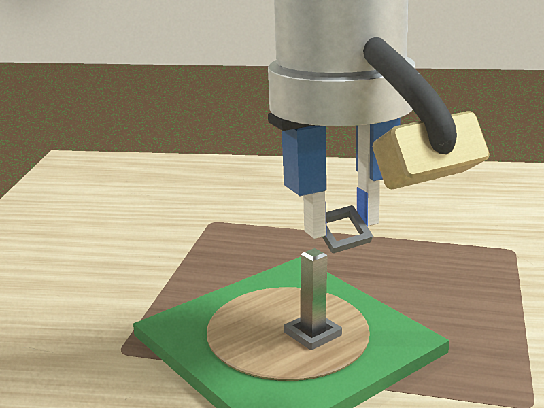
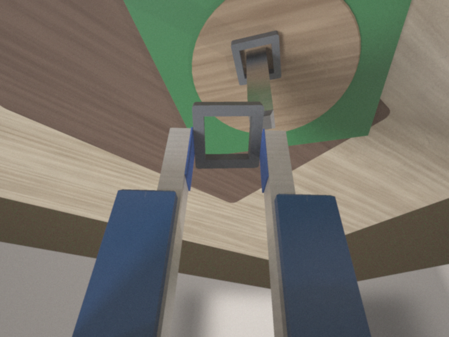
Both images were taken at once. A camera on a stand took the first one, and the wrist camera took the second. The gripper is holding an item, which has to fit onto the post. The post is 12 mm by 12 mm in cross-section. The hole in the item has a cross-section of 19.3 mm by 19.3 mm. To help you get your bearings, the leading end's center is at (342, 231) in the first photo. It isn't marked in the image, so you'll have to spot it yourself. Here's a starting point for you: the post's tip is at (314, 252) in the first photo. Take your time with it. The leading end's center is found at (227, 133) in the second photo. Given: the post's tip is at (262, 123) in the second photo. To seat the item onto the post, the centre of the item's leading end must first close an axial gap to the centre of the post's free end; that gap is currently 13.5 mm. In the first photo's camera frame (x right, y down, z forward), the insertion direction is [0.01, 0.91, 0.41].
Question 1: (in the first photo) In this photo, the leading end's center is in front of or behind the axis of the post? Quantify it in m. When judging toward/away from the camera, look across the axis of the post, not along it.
Behind, 0.0032 m

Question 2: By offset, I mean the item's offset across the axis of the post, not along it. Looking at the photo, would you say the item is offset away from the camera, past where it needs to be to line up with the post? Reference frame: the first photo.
Yes

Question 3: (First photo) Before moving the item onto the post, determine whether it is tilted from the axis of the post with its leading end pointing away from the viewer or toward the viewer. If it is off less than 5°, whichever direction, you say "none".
Away

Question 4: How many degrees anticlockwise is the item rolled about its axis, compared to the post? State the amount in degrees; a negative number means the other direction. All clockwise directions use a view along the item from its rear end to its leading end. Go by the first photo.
-14

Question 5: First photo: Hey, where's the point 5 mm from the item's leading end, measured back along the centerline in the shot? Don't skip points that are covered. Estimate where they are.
(343, 226)

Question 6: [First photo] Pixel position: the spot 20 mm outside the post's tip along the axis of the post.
(314, 224)

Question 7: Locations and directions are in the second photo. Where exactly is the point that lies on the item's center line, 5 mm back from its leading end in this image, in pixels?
(227, 138)

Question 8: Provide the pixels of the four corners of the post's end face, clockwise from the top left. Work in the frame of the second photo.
(251, 118), (270, 115), (271, 128), (254, 131)

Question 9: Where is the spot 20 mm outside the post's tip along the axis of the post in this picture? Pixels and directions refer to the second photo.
(264, 155)

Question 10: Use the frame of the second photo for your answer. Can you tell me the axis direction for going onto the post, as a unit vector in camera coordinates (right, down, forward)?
[0.04, -0.80, 0.60]

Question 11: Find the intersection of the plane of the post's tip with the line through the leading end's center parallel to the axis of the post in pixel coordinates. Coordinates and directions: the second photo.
(228, 113)

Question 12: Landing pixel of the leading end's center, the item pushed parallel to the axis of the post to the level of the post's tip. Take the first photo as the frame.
(341, 250)

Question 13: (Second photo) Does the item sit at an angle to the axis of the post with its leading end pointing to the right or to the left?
Left

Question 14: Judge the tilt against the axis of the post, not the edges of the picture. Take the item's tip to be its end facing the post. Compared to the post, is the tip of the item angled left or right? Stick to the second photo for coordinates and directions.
Left.
